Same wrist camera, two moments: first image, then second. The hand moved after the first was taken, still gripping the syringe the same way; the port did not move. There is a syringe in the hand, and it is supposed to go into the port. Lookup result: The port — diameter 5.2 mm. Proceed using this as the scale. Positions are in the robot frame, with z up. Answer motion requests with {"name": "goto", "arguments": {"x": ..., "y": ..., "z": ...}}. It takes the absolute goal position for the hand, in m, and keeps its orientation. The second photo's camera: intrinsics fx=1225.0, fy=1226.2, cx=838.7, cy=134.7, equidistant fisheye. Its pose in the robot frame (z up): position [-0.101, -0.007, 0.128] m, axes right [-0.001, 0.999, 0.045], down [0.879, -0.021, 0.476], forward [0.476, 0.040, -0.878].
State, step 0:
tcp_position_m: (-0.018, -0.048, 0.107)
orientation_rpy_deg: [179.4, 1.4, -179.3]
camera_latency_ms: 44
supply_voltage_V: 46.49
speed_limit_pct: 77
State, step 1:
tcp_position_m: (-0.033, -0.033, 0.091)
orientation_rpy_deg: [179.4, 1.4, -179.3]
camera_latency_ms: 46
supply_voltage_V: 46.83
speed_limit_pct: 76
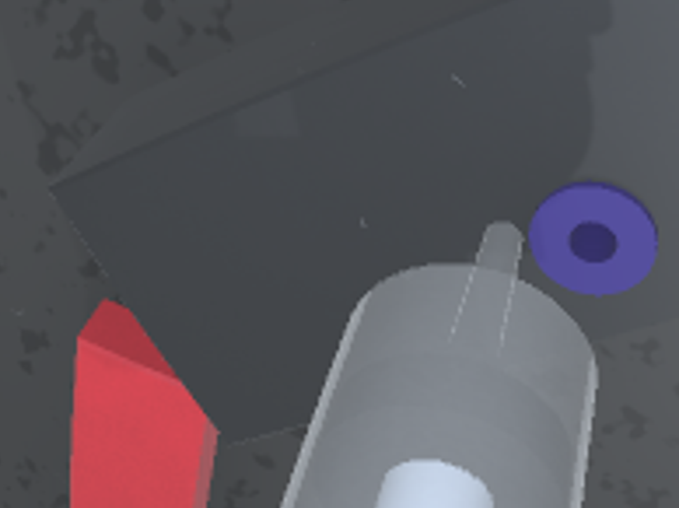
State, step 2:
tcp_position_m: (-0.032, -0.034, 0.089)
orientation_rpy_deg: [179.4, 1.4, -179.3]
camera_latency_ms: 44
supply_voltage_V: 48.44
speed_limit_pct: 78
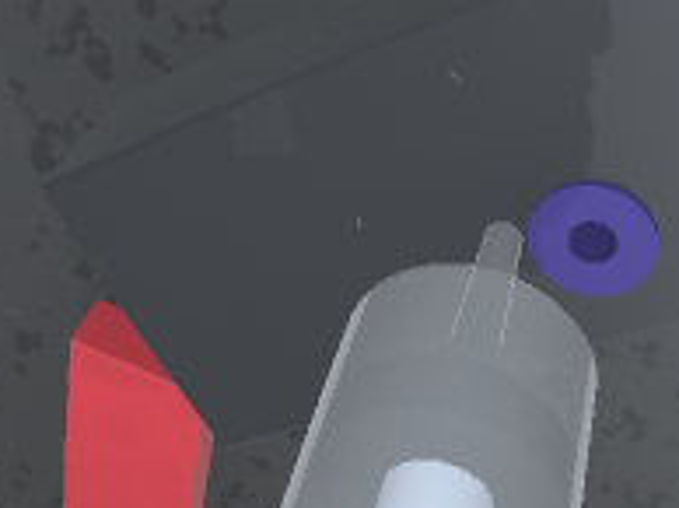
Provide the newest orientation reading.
[179.4, 1.4, -179.3]
